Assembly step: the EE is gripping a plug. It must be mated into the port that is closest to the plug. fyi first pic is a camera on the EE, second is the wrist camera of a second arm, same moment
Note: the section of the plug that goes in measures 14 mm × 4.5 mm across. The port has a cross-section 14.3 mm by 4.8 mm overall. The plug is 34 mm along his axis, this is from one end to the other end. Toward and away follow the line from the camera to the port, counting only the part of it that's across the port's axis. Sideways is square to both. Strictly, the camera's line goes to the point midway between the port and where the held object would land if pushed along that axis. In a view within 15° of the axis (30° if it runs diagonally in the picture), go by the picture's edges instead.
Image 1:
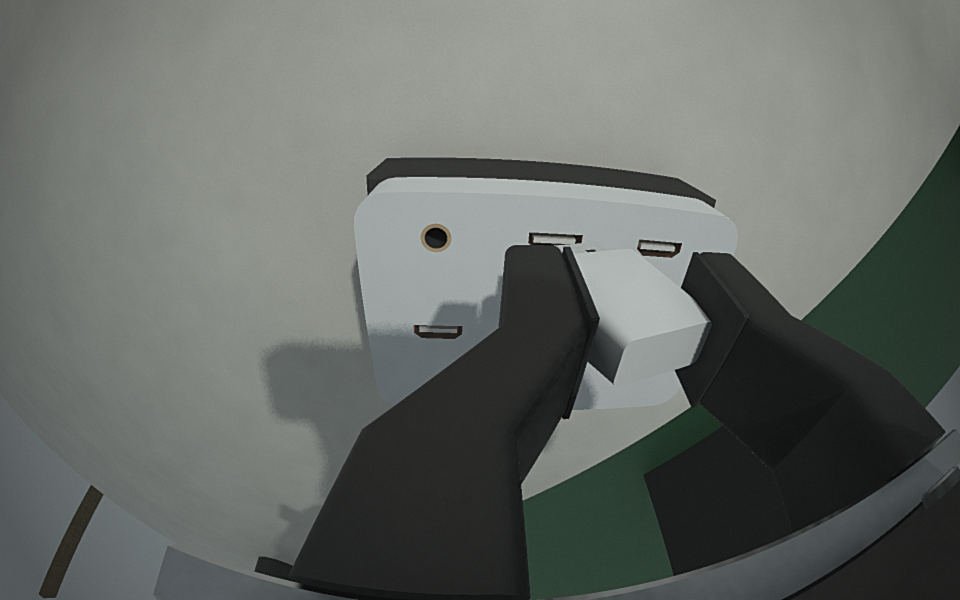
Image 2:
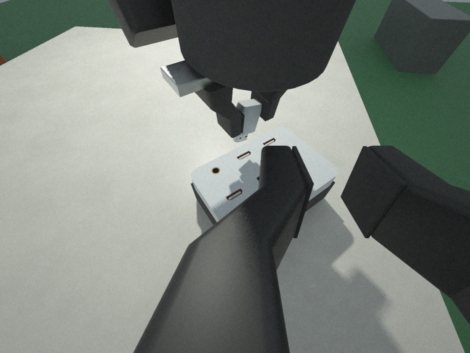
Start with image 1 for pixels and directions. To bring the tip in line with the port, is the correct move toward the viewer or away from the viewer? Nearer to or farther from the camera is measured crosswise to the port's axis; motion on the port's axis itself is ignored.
away
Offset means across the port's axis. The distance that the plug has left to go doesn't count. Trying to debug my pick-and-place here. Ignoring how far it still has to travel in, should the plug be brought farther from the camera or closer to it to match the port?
Farther
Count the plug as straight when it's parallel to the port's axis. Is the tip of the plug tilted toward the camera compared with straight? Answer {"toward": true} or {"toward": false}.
{"toward": true}
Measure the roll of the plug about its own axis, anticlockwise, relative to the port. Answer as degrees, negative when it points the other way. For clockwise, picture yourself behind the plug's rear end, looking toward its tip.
2
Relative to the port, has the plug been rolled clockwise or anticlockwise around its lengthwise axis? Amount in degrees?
2 degrees anticlockwise
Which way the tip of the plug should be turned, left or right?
It should be turned to the right.
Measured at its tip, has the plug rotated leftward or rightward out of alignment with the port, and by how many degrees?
Leftward, 12°
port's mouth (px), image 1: (555, 242)
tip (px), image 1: (567, 253)
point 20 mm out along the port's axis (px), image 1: (573, 279)
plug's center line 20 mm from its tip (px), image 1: (618, 303)
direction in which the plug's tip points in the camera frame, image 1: [-0.25, -0.52, 0.81]
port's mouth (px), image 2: (244, 155)
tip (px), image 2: (240, 139)
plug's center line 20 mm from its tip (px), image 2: (245, 119)
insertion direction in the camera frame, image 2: [0.00, 0.60, 0.80]
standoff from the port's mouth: 16.7 mm
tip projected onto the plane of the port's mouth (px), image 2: (240, 153)
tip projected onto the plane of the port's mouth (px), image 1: (552, 225)
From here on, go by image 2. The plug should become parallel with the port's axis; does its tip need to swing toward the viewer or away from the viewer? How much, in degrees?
8 degrees away
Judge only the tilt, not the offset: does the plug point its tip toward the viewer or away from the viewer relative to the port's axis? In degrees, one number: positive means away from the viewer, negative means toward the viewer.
-8
